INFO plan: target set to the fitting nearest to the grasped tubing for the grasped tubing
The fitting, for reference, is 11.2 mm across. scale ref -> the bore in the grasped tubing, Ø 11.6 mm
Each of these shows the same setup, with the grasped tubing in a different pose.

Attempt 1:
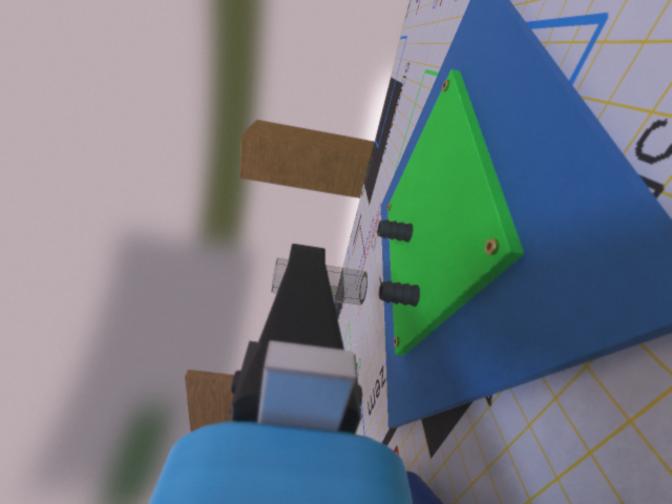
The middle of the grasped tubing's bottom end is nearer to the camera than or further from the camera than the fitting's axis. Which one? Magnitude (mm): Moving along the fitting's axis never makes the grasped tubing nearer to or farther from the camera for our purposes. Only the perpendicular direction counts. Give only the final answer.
0 mm

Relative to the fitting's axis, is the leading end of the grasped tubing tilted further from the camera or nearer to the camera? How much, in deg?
0 degrees

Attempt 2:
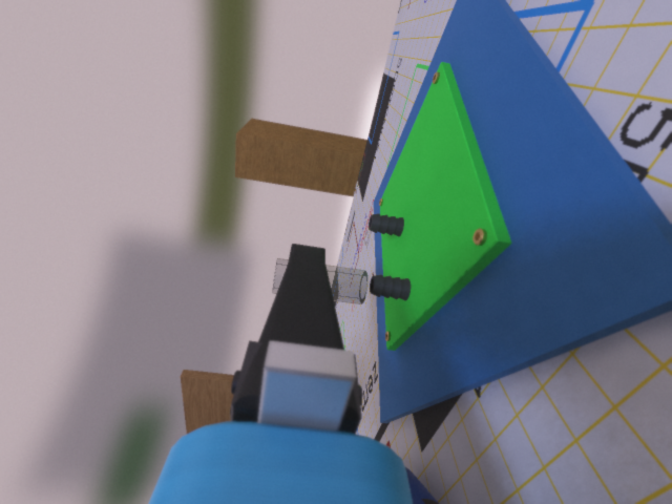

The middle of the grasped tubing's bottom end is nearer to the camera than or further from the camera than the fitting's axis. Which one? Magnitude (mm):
Further, 2 mm

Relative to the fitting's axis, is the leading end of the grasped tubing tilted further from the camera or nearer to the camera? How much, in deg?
Further, 1 degree

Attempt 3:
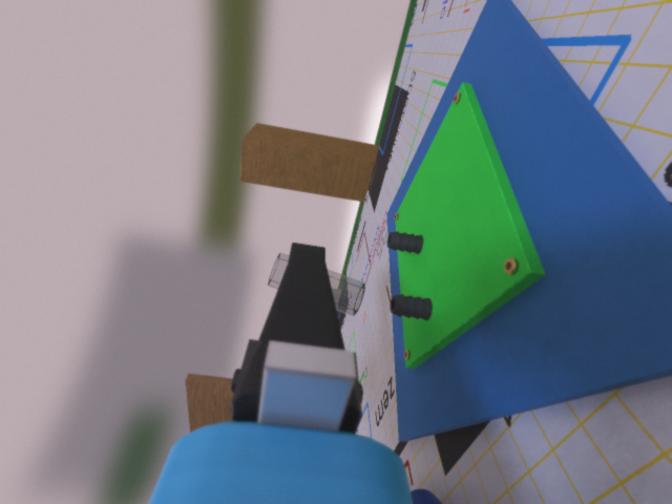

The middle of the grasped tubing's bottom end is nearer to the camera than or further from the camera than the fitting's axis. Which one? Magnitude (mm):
0 mm

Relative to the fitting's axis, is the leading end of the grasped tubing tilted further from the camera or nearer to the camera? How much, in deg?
Nearer, 1 degree
